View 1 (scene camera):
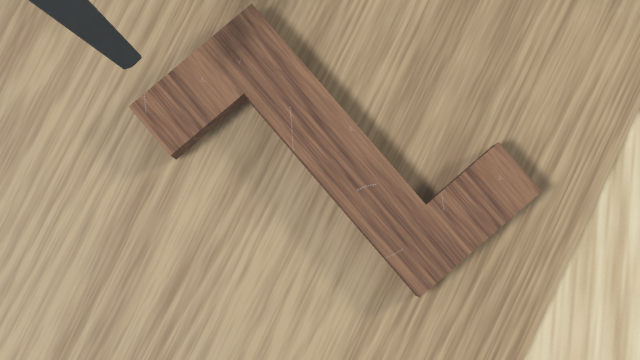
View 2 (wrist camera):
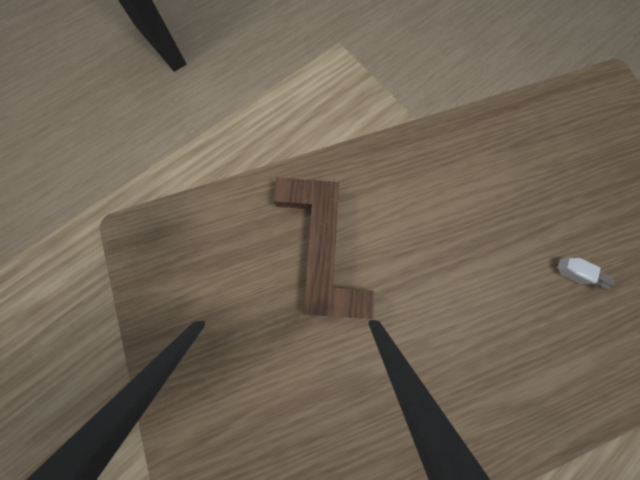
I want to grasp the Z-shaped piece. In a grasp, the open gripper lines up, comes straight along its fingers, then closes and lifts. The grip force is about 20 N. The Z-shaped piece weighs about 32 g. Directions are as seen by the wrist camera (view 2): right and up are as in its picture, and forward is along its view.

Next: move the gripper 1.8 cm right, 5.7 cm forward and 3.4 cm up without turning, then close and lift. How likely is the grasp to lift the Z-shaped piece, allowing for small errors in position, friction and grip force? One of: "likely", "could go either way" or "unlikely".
could go either way
